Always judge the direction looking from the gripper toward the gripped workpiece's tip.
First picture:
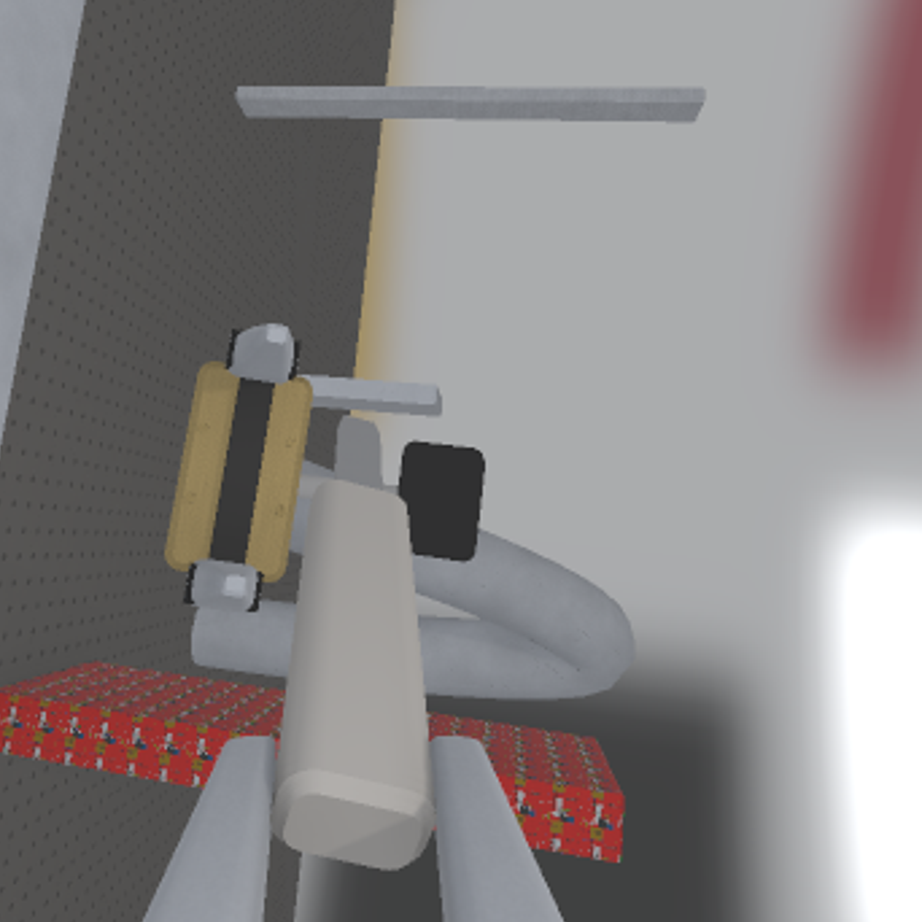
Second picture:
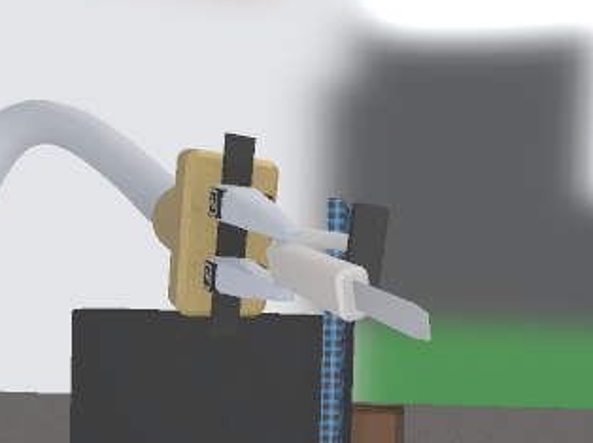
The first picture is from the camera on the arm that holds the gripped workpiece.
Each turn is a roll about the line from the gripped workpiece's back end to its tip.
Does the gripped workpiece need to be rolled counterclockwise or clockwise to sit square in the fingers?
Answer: counterclockwise
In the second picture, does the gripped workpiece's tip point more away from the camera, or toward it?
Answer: toward
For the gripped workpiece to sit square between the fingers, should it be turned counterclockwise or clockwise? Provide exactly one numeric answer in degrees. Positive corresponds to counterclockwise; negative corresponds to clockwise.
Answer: 15.8
